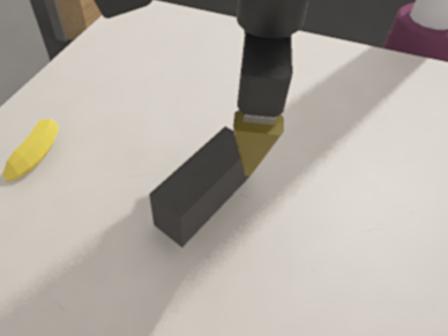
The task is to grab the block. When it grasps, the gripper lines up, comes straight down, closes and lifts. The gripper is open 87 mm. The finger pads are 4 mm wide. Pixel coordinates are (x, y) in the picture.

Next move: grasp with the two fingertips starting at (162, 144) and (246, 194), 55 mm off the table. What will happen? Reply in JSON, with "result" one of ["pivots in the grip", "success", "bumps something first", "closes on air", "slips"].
{"result": "closes on air"}
